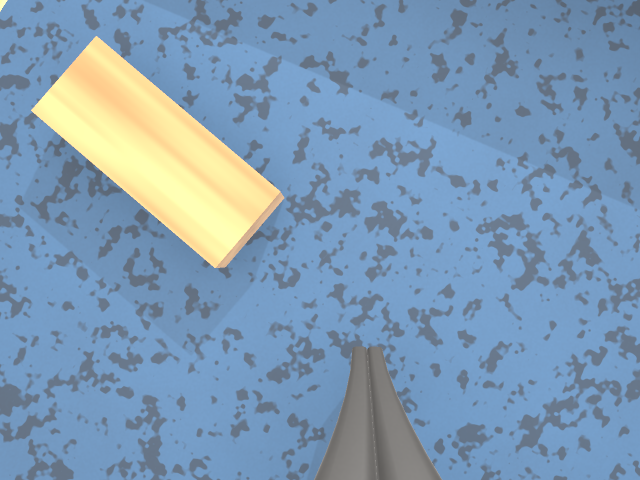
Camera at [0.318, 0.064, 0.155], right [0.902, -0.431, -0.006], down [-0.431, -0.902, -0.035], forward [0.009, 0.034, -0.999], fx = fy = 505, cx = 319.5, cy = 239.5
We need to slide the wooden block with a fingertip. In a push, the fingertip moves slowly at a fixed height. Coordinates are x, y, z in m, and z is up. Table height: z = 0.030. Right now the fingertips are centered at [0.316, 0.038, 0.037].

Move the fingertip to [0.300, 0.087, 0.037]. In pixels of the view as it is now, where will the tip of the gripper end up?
[211, 200]

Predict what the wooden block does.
It slides along with almost no turn.

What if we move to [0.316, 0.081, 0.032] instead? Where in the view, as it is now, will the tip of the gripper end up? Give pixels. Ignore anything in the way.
[286, 196]

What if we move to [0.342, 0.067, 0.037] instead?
[410, 203]

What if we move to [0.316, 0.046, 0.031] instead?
[350, 328]

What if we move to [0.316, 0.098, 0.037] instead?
[255, 131]
